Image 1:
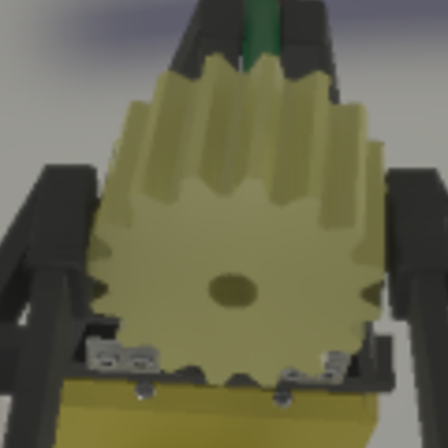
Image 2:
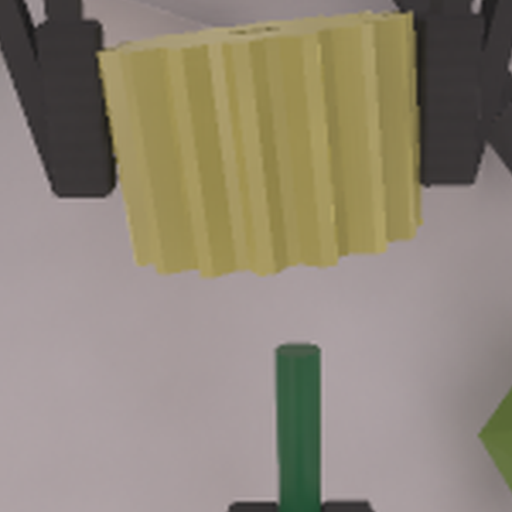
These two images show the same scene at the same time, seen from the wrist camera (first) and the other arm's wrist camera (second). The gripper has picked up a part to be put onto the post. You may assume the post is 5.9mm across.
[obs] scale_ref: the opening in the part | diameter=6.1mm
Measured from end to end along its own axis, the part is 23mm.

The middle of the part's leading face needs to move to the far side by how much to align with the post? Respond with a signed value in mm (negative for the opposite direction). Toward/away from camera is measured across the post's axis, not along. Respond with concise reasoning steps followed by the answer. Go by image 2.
Image 2: leading end at [276, 238], post at [297, 349]
Image 1: leading end at [250, 166], post at [262, 138]
Let g be the gap along the axis, d the offset away from image 2's camera, and s the offset to the right in image 2
s ≈ -2.2 mm
In image 2 it looks 13.6 mm out along the axis: 0.96 g + 0.29 d = 13.6
In image 1 it looks 3.6 mm out along the axis: 0.63 g - 0.77 d + 0.07 s = 3.6
Solving: g = 12.5 mm, d = 5.4 mm
Answer: -5.4
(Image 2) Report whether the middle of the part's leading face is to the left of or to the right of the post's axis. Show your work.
Leading end at [276, 238], post at [297, 349]
Gap along the axis ≈ 12.6 mm
Pushed straight on, it lands at [279, 337]
Its miss has a component of 17.2 px left
Scale that way ≈ 7.77 px/mm
Offset = 17.2 / 7.77 = 2.2 mm
Answer: Left
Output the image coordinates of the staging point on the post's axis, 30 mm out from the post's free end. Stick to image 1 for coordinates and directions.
[264, 289]
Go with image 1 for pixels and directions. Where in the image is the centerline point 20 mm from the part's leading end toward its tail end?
[235, 272]
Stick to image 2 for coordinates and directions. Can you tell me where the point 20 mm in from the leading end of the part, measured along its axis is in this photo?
[257, 61]
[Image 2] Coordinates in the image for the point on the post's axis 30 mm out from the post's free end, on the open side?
[292, 88]
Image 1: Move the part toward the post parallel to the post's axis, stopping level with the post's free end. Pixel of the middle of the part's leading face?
[250, 108]
